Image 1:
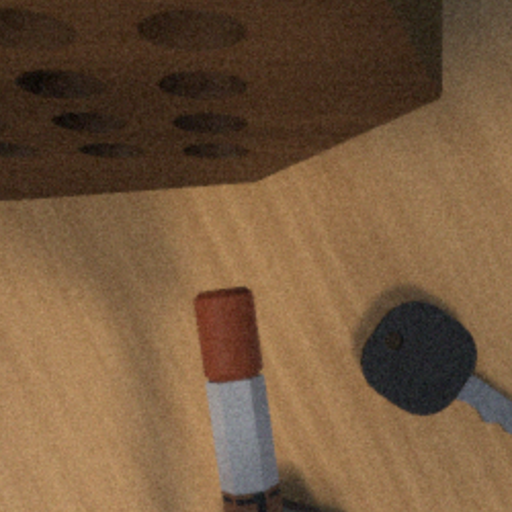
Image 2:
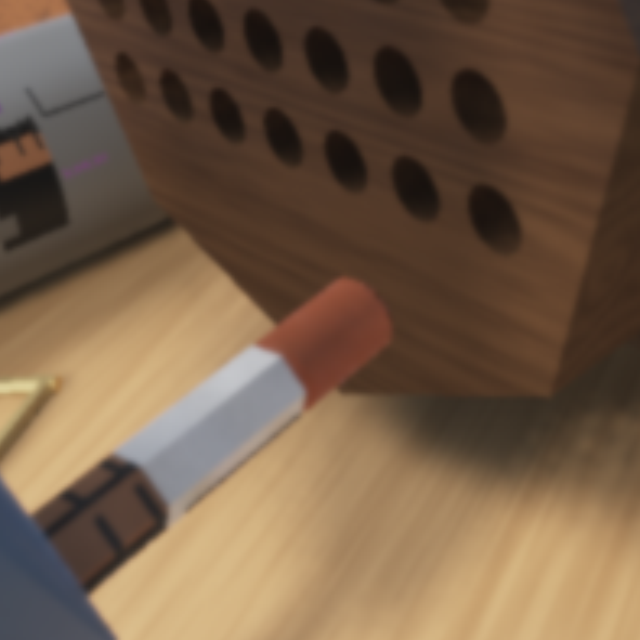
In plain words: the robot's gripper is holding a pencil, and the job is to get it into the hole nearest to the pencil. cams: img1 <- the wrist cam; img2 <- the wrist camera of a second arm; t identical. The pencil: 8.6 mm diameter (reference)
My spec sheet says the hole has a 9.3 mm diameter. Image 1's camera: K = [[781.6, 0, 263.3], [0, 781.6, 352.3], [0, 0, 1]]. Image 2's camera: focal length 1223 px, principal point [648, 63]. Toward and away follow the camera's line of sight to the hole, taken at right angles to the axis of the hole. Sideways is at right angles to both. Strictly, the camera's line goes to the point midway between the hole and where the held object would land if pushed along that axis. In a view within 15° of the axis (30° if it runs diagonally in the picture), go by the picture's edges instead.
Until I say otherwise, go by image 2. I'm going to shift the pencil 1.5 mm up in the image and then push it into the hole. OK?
No. Swing the pencil's tail end 8° up in the image and 4° away from the camera, pivoting on its leading end. Then make that move, and slide it straight in.
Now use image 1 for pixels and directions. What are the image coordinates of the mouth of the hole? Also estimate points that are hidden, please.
[215, 151]
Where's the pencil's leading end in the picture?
[222, 289]
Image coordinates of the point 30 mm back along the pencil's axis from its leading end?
[250, 491]
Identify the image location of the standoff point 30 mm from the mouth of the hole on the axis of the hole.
[215, 364]
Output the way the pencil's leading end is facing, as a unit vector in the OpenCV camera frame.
[-0.14, -0.99, -0.10]
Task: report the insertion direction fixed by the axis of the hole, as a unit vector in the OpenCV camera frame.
[0.00, -1.00, -0.03]
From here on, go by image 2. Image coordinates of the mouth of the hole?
[494, 220]
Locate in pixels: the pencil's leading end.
[367, 307]
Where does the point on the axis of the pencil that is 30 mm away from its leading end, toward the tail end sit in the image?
[130, 498]
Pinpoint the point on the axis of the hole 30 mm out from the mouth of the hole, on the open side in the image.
[275, 343]
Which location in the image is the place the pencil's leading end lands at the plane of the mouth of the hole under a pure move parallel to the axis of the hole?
[500, 231]
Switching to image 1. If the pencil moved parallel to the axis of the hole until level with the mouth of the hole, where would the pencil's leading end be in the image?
[222, 153]
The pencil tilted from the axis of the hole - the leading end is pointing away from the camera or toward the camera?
toward
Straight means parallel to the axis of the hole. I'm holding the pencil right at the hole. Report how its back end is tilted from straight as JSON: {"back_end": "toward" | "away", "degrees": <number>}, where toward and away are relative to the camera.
{"back_end": "away", "degrees": 4}
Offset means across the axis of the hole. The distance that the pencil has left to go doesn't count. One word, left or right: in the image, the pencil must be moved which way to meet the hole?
left
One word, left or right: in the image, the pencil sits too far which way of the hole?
right
